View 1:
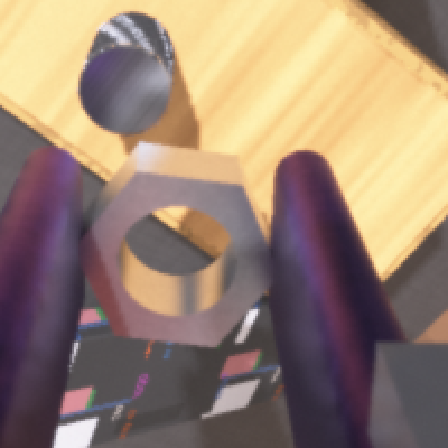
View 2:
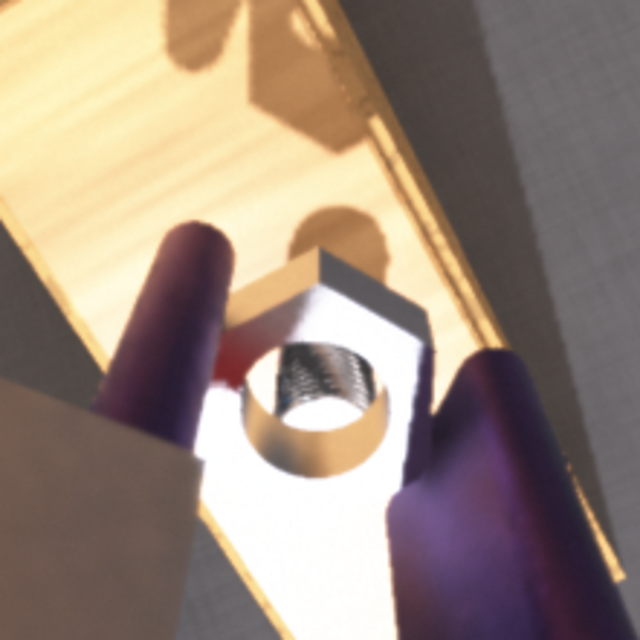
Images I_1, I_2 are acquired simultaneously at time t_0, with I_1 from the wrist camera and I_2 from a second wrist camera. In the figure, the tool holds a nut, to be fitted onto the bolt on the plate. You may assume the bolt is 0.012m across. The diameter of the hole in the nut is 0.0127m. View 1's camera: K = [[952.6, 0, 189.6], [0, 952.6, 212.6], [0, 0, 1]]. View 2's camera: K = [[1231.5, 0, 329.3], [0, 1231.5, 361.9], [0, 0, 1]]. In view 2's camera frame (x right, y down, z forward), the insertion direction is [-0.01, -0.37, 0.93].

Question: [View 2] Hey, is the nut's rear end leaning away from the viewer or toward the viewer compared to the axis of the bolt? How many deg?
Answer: 0°

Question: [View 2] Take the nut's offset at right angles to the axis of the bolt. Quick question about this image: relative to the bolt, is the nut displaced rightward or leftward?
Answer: It's displaced leftward.

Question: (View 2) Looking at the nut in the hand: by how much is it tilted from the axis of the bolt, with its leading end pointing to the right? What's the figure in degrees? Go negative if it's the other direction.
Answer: 0

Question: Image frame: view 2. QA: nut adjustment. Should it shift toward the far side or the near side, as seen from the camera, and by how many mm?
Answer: Far side, 14.4 mm

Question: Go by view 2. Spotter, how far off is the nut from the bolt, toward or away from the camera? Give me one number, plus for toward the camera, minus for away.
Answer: +14.4 mm
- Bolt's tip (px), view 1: x=124, y=91
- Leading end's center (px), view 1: x=177, y=226
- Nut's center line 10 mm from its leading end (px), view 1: x=177, y=261
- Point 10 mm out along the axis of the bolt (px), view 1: x=119, y=114
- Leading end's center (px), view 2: x=316, y=364
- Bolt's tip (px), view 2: x=326, y=449
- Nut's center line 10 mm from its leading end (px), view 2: x=315, y=410
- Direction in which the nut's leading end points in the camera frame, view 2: [0.00, -0.38, 0.93]
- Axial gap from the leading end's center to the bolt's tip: 12.1 mm
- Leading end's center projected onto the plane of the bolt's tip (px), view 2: x=317, y=318
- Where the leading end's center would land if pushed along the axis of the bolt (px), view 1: x=177, y=189
